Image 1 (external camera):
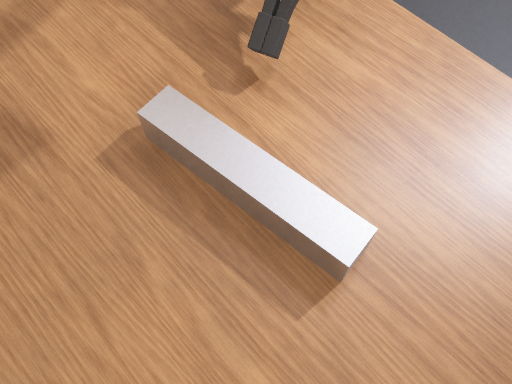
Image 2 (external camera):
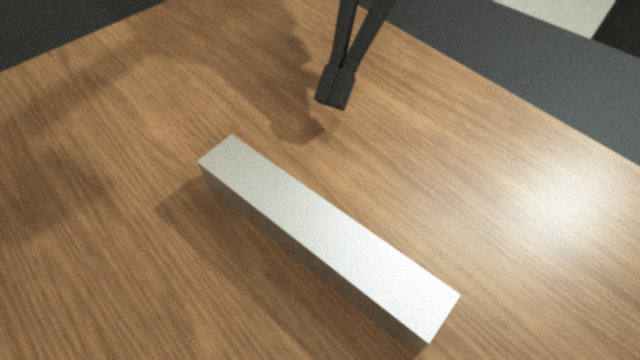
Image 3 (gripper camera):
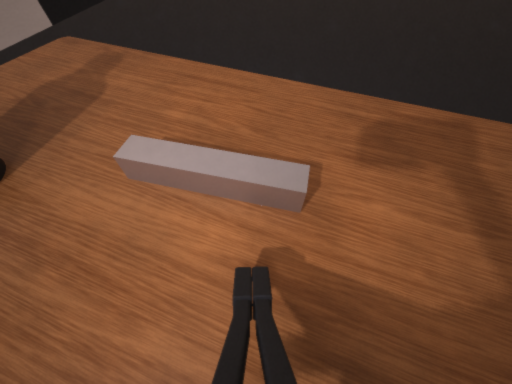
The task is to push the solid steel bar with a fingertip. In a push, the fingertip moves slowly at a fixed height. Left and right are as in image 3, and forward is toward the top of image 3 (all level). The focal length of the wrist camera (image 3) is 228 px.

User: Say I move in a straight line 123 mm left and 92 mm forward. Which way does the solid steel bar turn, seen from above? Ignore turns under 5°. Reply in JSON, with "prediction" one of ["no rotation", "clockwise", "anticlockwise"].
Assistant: {"prediction": "no rotation"}
